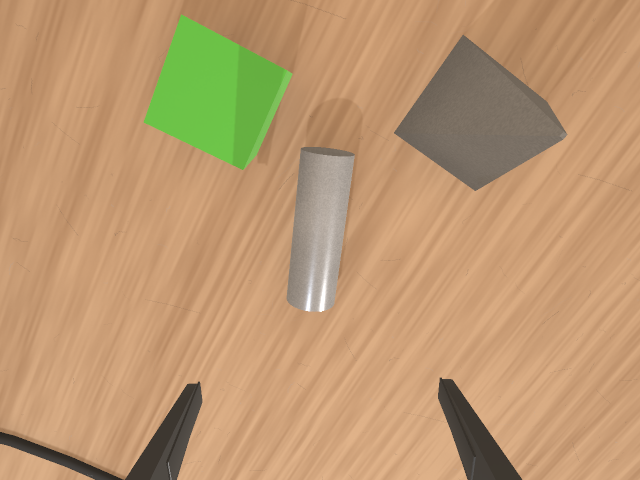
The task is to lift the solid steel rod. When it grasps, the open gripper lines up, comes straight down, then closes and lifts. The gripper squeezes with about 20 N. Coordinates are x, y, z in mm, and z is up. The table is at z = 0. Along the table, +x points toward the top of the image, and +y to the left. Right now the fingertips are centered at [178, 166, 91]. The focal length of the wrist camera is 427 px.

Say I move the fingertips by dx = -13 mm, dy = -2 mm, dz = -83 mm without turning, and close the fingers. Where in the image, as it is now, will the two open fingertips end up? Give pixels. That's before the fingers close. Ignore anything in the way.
[243, 313] and [400, 311]

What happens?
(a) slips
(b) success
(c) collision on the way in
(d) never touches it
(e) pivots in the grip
d

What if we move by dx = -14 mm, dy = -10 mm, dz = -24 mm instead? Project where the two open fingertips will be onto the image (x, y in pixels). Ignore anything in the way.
[239, 382] and [442, 378]

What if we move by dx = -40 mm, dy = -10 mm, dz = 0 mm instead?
[235, 470] and [454, 466]

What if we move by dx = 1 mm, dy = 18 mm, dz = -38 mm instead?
[184, 336] and [379, 333]

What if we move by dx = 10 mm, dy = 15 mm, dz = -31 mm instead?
[182, 326] and [388, 323]

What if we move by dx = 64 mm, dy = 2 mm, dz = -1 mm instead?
[178, 235] and [449, 231]

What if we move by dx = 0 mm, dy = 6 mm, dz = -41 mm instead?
[210, 334] and [402, 331]

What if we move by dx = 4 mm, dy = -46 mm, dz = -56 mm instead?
[319, 311] and [499, 308]
